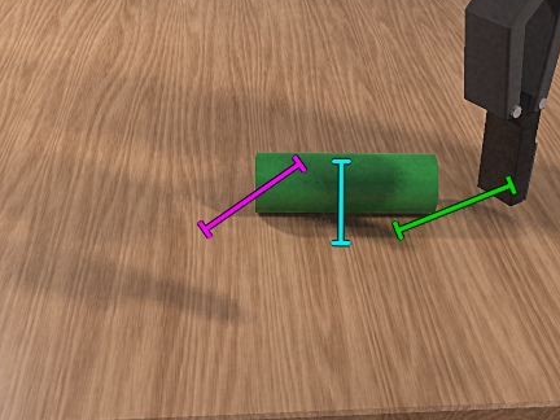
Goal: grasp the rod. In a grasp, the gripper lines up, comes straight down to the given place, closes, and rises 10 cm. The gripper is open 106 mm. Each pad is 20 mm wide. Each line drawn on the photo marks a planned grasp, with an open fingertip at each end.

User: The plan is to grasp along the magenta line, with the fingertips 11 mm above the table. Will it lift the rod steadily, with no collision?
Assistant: No.
